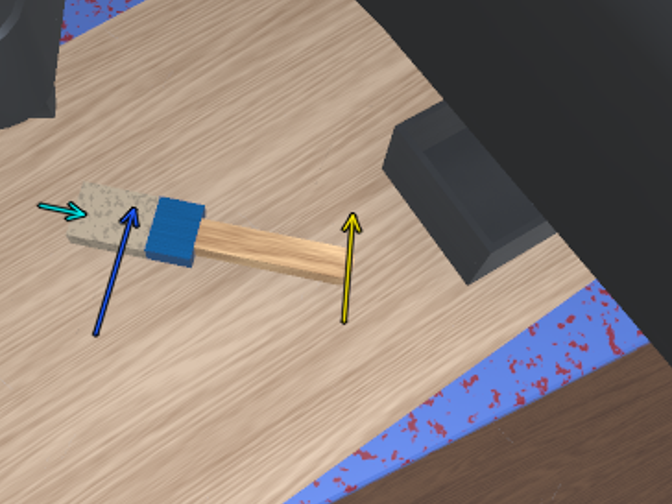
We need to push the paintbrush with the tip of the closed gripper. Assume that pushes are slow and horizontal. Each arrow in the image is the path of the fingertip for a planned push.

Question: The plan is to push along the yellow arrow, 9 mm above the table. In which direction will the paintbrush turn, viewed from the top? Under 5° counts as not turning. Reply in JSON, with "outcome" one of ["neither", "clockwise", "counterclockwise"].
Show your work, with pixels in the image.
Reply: The push goes from [344, 321] to [352, 215].
In the image, it goes mostly up.
The center of mass is at [196, 236].
The push's line passes right of the center of mass.
Pushing up, right of the center of mass, turns it counterclockwise.
Answer: {"outcome": "counterclockwise"}
